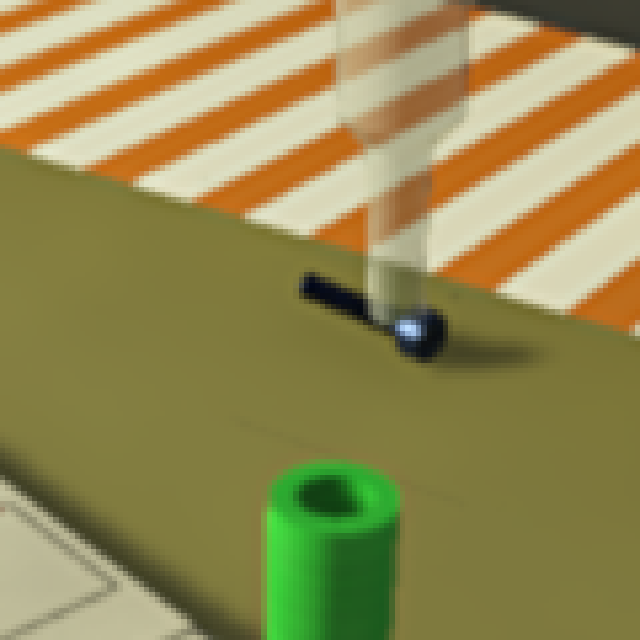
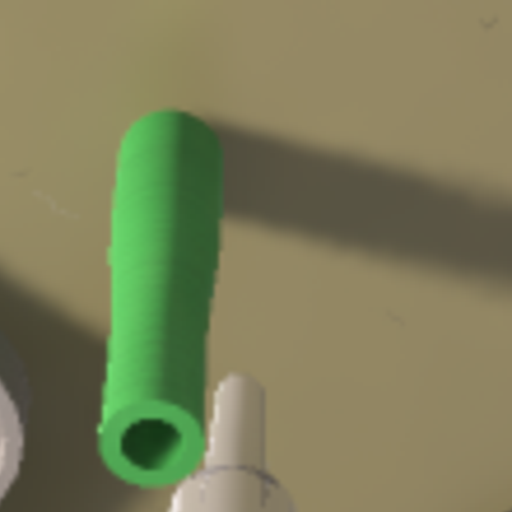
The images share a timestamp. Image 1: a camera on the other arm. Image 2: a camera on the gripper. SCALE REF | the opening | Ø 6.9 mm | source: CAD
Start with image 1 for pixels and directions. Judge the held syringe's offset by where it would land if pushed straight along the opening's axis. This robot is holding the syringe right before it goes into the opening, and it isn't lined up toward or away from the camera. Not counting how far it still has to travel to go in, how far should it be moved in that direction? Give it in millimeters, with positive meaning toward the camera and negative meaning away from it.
+15.4 mm
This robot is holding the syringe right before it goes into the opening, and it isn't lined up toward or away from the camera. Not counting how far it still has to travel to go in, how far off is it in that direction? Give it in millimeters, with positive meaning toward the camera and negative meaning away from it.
-15.4 mm
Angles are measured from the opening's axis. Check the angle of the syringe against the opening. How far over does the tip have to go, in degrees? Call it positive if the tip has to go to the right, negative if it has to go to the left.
-2°
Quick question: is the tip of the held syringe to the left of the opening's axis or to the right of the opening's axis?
Right
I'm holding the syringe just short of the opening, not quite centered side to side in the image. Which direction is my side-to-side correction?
Leftward.
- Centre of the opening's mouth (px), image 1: (334, 496)
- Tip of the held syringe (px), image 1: (396, 312)
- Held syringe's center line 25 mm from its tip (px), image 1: (402, 49)
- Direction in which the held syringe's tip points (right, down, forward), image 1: [-0.05, 0.88, 0.48]
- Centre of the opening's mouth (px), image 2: (152, 444)
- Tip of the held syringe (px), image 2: (241, 393)
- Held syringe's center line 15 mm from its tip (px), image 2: (235, 485)
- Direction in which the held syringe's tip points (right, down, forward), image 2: [0.04, -0.55, 0.84]
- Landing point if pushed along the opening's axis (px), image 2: (241, 341)
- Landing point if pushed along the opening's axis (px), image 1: (390, 407)
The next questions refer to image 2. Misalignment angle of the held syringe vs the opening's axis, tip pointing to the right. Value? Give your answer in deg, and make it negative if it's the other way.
+2
